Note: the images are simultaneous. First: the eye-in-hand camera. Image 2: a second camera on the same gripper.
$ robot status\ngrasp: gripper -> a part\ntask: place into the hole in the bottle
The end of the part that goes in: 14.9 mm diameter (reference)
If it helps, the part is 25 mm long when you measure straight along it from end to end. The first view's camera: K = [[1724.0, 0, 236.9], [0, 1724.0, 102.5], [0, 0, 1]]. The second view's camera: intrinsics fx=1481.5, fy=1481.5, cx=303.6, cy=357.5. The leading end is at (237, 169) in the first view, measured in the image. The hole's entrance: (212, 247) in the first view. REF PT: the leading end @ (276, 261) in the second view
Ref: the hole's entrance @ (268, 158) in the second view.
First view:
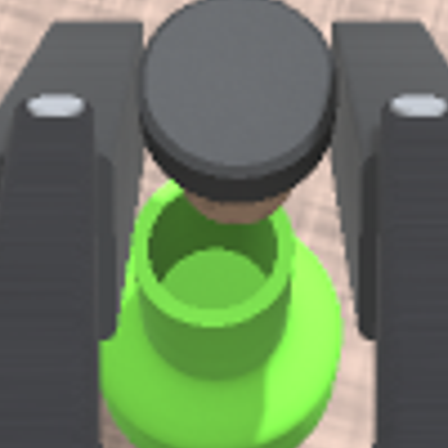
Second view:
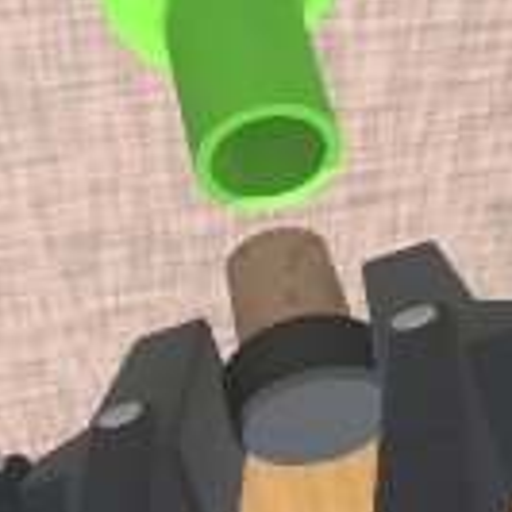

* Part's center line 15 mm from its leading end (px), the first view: (237, 118)
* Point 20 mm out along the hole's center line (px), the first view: (210, 188)
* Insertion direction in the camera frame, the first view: [0.00, 0.40, 0.92]
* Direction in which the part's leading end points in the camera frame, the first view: [0.00, 0.40, 0.92]
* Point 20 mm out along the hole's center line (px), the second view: (300, 276)
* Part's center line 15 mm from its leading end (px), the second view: (301, 354)
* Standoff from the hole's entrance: 13 mm
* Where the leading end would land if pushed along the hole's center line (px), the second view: (258, 189)
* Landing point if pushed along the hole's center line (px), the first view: (237, 206)
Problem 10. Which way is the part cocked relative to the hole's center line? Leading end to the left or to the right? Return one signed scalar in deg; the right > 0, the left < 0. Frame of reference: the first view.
0
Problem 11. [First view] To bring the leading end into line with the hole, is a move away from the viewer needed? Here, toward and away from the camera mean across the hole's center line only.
No
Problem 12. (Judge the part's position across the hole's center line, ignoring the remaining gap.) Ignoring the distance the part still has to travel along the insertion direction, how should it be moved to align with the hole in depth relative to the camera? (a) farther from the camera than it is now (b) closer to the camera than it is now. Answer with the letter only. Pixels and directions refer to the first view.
b
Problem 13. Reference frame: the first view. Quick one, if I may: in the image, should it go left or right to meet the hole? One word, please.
left
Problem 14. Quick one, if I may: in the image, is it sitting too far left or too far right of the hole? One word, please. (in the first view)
right
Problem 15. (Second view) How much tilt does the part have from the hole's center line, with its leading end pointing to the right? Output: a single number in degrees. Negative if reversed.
0
